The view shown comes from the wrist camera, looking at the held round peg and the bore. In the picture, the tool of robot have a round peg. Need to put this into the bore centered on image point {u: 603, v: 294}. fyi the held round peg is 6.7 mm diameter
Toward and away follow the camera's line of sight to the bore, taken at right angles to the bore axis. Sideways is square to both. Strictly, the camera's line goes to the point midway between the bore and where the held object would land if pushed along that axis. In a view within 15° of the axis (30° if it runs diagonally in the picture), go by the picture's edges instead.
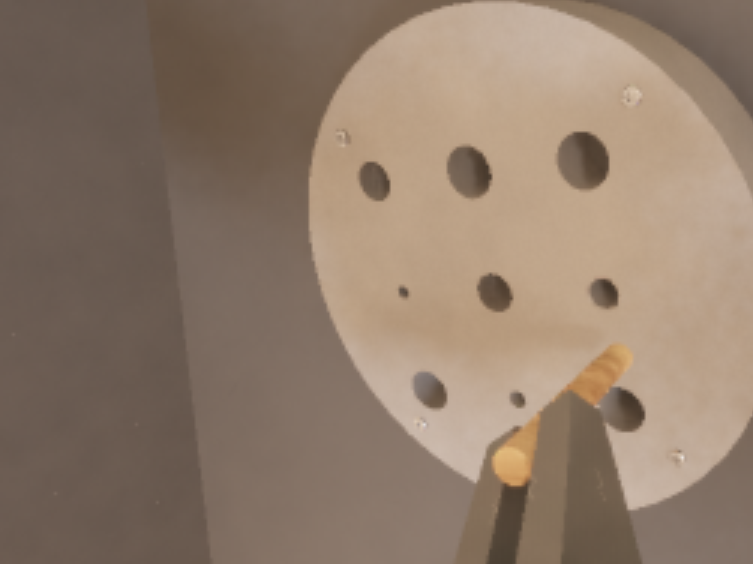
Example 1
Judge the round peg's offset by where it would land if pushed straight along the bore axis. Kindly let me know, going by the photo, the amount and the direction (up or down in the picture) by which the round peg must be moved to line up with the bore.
Up, 13.1 mm
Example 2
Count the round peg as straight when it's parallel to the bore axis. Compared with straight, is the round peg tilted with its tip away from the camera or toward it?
It's tilted with its tip away from the camera.
